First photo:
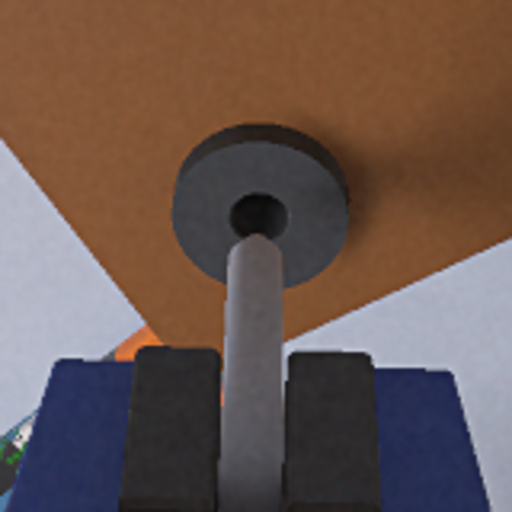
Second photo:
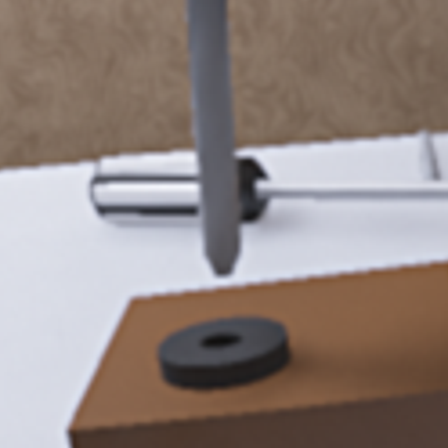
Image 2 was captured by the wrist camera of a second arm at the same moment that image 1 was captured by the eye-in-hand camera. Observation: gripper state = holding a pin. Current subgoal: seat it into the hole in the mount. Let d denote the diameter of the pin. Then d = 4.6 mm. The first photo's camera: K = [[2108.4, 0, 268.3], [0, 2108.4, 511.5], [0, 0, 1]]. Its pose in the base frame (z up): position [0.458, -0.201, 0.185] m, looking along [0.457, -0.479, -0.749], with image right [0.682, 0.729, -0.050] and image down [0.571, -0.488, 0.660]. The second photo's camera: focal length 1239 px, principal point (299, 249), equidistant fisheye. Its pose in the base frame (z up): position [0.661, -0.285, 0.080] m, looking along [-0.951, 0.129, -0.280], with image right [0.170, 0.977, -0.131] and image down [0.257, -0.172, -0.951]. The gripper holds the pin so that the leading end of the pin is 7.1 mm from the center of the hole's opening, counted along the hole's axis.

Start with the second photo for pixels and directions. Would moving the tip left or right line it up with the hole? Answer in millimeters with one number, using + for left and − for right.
1

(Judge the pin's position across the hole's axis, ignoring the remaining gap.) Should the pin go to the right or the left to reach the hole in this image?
The left

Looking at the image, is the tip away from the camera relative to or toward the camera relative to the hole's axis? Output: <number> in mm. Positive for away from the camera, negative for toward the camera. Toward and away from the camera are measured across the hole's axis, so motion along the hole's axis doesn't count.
2

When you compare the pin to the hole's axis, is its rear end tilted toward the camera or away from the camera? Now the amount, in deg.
away, 2.1°

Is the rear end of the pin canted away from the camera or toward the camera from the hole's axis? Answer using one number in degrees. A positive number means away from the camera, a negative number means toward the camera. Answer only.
2.1

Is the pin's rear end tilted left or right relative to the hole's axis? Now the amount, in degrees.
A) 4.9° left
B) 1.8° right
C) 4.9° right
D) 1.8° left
C

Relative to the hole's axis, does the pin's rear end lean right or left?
right
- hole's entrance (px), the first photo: (259, 218)
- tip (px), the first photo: (256, 245)
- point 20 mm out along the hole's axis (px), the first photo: (246, 358)
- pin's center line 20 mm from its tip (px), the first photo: (253, 375)
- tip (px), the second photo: (223, 275)
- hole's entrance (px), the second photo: (221, 339)
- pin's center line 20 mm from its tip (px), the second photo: (212, 103)
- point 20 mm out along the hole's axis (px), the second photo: (195, 172)
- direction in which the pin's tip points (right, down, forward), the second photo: [0.05, 0.97, 0.24]
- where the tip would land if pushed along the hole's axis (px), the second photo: (232, 333)
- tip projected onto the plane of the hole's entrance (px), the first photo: (260, 198)

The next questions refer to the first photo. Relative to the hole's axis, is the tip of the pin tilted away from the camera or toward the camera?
away

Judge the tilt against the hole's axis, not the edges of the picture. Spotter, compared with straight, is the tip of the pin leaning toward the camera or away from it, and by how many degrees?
Away from the camera, 5.0°
